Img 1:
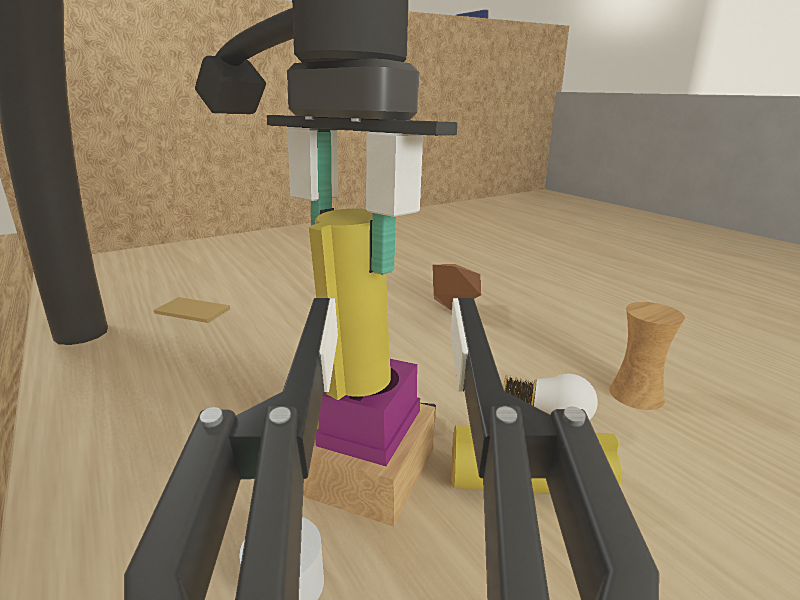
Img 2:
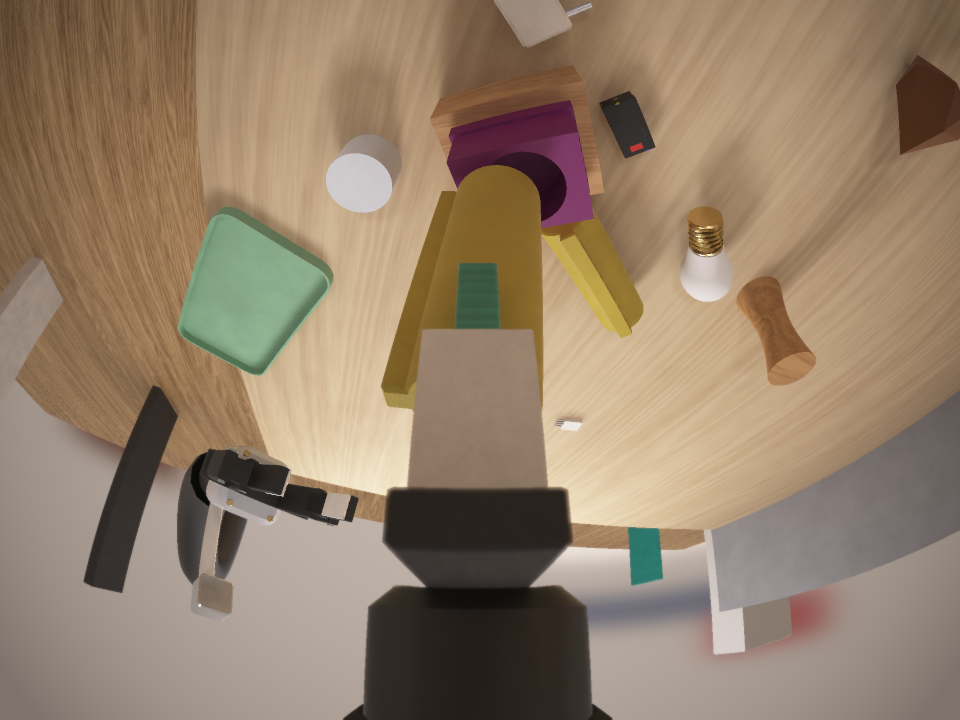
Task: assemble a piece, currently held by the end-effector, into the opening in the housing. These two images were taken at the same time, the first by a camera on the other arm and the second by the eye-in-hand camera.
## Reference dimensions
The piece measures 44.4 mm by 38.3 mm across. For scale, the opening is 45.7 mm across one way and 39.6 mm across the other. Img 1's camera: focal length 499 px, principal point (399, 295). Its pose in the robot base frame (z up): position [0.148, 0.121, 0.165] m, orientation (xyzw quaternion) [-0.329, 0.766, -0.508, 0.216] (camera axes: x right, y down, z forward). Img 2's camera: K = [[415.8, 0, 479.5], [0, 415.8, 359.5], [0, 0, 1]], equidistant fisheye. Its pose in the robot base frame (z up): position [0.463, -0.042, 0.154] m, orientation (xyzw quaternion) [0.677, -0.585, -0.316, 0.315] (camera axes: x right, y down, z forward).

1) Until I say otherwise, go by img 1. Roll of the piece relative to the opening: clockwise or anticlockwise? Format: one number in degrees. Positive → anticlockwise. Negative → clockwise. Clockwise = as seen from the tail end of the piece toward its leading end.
-18
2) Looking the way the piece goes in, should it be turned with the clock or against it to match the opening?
Against it
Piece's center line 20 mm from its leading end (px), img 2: (495, 225)
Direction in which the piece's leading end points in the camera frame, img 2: [0.09, -0.79, 0.61]
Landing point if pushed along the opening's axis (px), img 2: (498, 195)
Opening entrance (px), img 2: (523, 189)
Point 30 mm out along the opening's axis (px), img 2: (525, 225)
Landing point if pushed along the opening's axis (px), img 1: (361, 387)
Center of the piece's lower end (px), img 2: (497, 201)
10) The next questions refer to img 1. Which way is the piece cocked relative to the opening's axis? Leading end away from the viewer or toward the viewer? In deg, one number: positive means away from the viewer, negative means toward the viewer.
1
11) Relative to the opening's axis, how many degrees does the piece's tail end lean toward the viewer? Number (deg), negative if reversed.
1
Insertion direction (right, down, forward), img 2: [0.06, -0.80, 0.60]
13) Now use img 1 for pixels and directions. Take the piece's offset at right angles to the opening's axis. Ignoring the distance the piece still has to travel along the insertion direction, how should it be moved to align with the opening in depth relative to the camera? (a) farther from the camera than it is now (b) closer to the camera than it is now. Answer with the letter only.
a
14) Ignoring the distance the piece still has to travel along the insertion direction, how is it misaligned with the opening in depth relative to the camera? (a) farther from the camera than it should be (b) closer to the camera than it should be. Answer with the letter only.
b
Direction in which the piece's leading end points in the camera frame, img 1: [0.03, 0.91, 0.41]
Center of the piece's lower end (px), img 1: (361, 380)
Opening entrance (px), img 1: (369, 378)
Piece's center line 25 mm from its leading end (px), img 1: (358, 346)
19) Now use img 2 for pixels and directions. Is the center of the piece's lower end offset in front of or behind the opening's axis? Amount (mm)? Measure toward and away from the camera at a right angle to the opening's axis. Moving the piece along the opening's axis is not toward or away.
Behind, 3 mm
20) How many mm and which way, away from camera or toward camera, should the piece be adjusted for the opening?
3 mm toward the camera.
